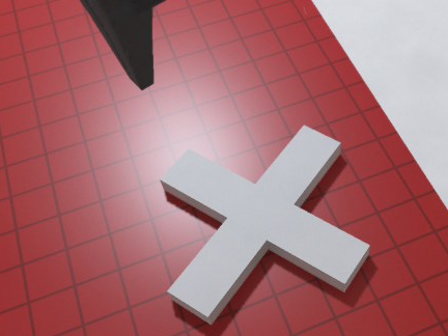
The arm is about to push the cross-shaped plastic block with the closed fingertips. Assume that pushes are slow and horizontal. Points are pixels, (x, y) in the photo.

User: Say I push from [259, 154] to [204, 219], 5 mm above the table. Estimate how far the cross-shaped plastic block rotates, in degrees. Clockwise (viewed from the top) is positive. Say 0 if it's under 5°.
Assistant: -28
